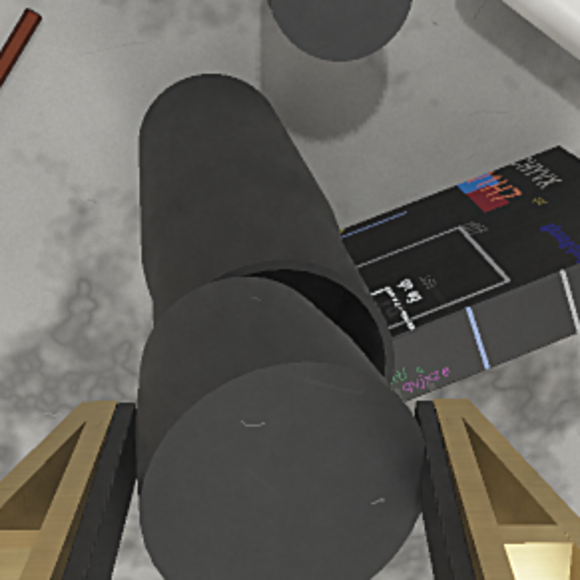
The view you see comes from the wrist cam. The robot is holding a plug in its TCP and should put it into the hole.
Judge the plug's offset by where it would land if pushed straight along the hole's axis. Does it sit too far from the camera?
No.

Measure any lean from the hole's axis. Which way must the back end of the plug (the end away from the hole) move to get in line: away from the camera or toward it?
Toward it

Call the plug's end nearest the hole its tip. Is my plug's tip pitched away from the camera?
No.

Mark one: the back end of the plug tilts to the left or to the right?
right

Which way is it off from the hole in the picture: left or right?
Left
